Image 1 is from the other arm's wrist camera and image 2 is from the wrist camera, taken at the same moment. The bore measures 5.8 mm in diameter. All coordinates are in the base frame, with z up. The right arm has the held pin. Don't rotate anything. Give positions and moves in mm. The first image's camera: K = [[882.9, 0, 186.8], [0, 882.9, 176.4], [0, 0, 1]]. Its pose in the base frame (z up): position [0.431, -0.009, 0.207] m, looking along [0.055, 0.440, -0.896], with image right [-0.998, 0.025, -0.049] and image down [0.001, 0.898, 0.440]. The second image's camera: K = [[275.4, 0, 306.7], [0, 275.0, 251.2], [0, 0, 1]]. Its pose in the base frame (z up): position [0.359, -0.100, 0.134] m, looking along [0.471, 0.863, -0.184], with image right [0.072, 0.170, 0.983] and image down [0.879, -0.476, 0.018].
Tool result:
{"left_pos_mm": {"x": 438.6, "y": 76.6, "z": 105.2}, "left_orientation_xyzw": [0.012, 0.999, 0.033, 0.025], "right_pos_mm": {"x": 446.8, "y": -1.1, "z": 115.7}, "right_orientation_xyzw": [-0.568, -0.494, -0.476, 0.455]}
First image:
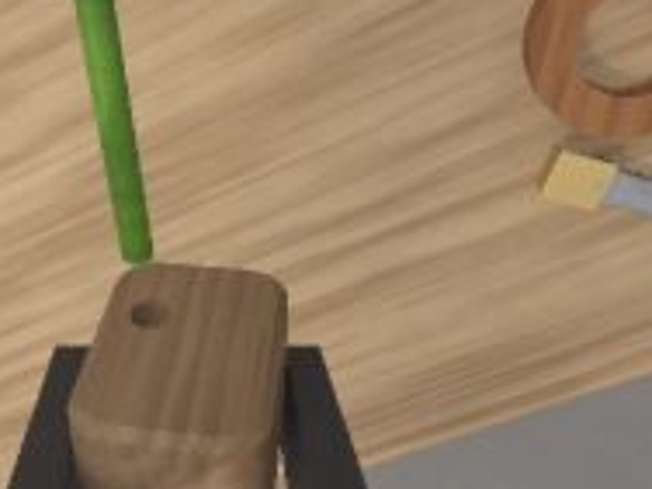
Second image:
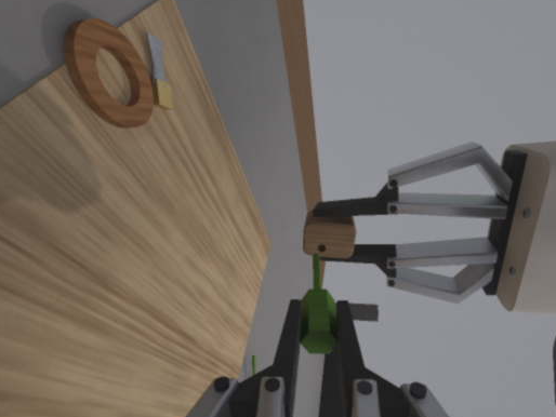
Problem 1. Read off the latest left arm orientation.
[0.012, 0.999, 0.033, 0.025]
